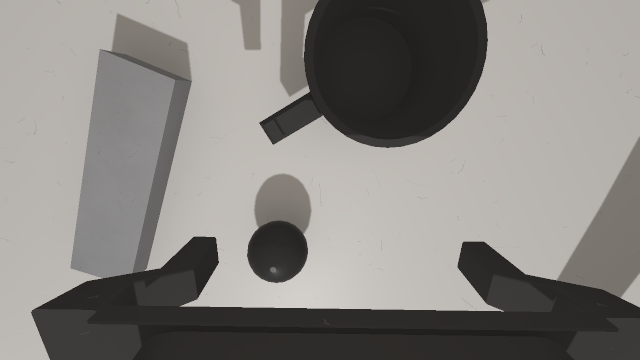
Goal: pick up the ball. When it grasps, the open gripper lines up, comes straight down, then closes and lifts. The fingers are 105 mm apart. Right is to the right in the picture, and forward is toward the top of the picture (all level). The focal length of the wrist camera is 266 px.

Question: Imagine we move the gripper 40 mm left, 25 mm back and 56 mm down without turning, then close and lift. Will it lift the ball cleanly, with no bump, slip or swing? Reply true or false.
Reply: false
